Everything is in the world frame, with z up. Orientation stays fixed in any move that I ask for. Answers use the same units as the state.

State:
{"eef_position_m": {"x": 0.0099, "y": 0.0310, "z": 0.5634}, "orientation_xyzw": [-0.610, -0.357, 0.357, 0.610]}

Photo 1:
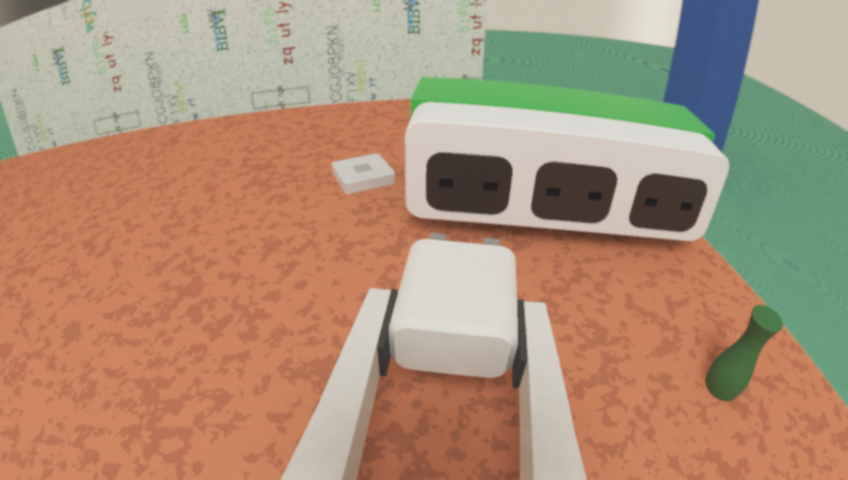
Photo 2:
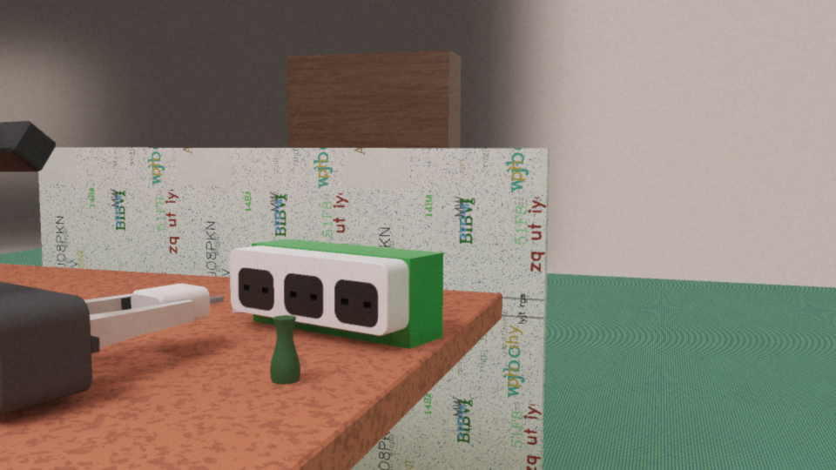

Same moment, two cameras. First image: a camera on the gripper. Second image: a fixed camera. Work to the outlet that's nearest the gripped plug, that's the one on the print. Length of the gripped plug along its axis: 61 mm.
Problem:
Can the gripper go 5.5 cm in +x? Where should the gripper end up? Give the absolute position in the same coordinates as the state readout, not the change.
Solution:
{"x": 0.0649, "y": 0.0310, "z": 0.5634}
